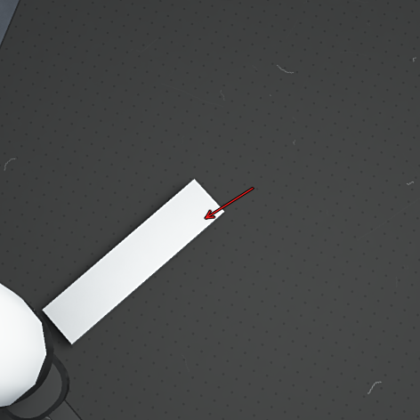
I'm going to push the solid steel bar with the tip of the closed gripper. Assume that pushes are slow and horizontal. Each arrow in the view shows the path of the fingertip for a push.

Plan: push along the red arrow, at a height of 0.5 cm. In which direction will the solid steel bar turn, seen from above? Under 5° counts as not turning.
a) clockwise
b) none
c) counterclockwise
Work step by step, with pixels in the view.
The push goes from (252, 188) to (206, 217).
In the view, it goes mostly left.
The center of mass is at (133, 262).
The push's line passes through the center of mass.
Pushing left, through the center of mass, slides it with almost no turn.
Answer: b
